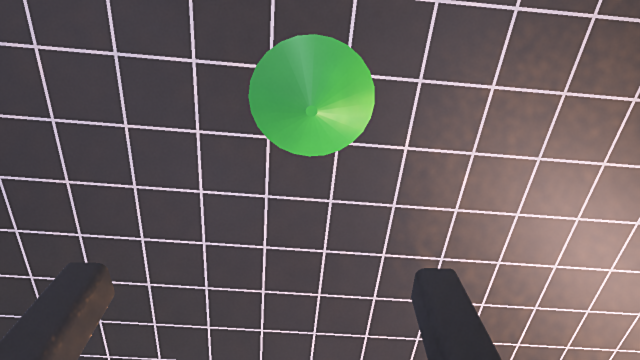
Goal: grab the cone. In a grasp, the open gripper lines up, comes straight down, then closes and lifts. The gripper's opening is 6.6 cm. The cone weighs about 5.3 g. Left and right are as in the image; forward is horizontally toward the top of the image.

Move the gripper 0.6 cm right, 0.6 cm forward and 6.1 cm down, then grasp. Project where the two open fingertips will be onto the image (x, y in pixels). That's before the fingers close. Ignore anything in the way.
(202, 139) and (398, 144)

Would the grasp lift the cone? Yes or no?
No

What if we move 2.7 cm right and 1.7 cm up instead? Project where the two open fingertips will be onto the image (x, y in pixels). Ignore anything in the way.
(218, 345) and (573, 349)

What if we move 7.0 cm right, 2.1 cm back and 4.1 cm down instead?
(394, 242) and (592, 245)

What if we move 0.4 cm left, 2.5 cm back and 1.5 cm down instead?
(141, 309) and (377, 313)

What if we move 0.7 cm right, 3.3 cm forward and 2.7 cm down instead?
(157, 93) and (436, 100)

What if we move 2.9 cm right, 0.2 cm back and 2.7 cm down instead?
(261, 215) and (497, 220)

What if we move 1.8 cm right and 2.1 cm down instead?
(213, 225) and (465, 230)
